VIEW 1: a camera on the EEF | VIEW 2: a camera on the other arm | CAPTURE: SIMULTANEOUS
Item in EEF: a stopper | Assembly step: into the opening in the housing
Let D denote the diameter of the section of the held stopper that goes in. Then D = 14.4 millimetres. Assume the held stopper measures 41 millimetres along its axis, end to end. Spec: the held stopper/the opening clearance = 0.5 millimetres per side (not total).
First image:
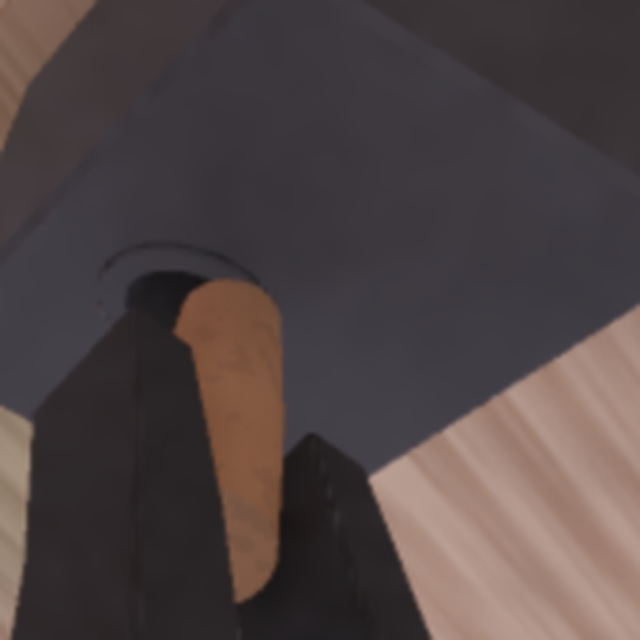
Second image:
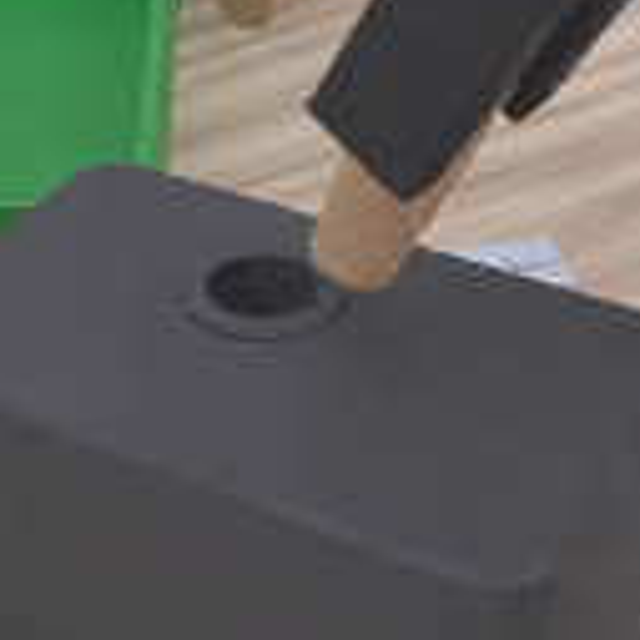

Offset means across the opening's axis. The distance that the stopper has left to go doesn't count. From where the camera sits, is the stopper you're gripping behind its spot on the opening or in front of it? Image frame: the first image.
In front

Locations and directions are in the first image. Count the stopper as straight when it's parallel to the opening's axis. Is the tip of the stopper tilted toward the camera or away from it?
away

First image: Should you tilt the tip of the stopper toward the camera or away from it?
toward

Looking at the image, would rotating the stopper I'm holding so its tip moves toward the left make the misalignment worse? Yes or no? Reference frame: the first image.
Yes

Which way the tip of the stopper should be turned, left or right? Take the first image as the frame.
It should be turned to the right.

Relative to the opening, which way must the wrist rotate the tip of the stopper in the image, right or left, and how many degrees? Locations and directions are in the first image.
Right, 3 degrees

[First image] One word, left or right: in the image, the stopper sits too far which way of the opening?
right
